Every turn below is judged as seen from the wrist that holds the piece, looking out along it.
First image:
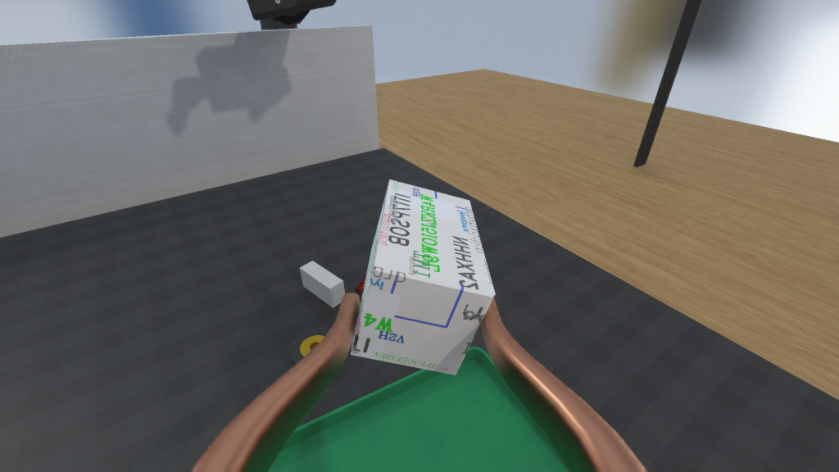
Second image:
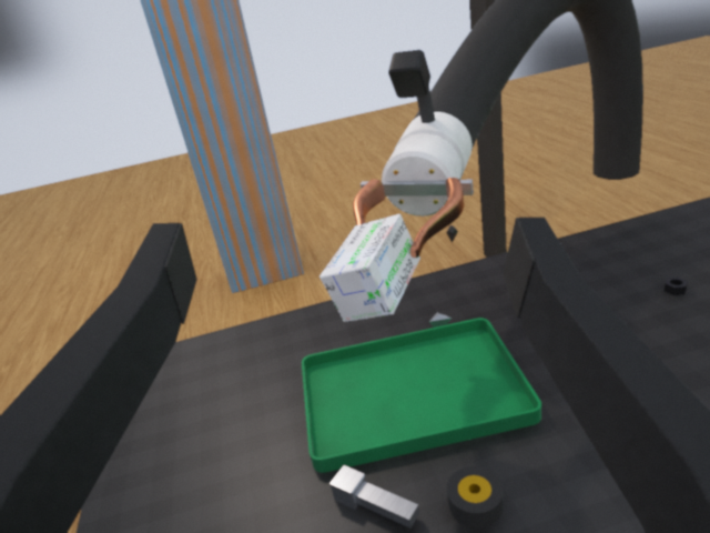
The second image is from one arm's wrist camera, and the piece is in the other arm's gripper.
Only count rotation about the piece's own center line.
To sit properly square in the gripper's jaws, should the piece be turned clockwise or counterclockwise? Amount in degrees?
counterclockwise, 16 deg
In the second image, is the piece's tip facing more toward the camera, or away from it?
toward
